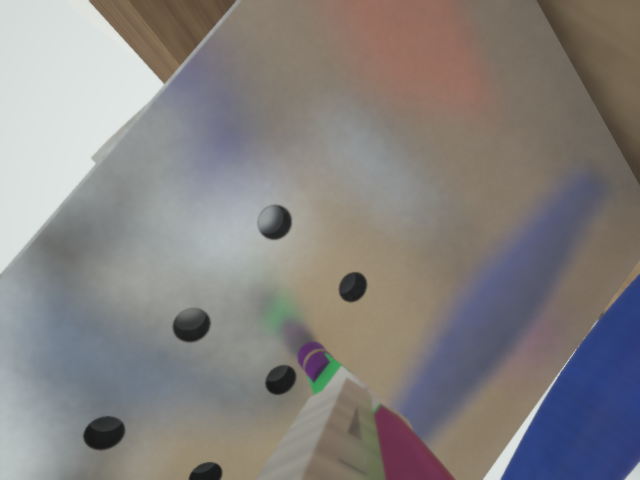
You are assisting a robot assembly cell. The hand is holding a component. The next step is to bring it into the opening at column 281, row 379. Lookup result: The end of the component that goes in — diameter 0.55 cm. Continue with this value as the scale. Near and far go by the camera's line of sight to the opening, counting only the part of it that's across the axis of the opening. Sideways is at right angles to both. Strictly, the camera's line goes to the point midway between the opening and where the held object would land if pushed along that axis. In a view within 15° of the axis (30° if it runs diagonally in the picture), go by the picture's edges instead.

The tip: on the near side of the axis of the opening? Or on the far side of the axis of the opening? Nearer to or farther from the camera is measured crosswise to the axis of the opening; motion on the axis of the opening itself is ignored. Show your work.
Tip at [310, 354], opening at [281, 379]
Gap along the axis ≈ 1.9 mm
Pushed straight in, it lands at [307, 350]
Its miss has a component of 8.4 px to the near side
Scale that way ≈ 4.45 px/mm
Offset = 8.4 / 4.45 = 1.9 mm
Final answer: near side
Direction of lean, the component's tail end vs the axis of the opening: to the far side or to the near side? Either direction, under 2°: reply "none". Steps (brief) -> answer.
If it were straight, the component would be seen about 35° from end-on
It's seen about 35° from end-on
Its tail end leans 35 - 35 = 0°
Final answer: none
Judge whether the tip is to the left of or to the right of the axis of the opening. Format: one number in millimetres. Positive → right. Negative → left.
7.1
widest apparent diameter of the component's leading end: 30 px
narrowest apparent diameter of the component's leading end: 25 px
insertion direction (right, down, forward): [-0.38, -0.21, 0.90]
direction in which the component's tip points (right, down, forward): [-0.38, -0.21, 0.90]
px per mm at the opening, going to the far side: 4.5
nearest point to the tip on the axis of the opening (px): [284, 385]
